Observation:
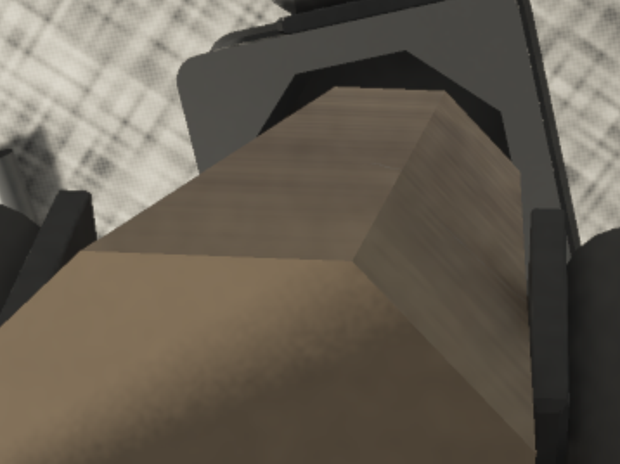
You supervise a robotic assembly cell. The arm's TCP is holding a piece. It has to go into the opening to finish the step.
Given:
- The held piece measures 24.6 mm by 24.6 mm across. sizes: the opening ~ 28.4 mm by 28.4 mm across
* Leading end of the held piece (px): (386, 220)
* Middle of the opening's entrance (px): (381, 194)
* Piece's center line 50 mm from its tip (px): (328, 337)
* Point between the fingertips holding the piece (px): (317, 327)
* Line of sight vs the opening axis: 9.2 degrees
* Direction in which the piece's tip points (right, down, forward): [0.00, -0.18, 0.98]
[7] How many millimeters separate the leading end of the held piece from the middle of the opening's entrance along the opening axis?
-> Can't tell exactly when looking along the axis: probably 6 to 24 mm. A side view would settle it.
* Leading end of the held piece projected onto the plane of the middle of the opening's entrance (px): (400, 193)
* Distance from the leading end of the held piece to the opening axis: 2.0 mm
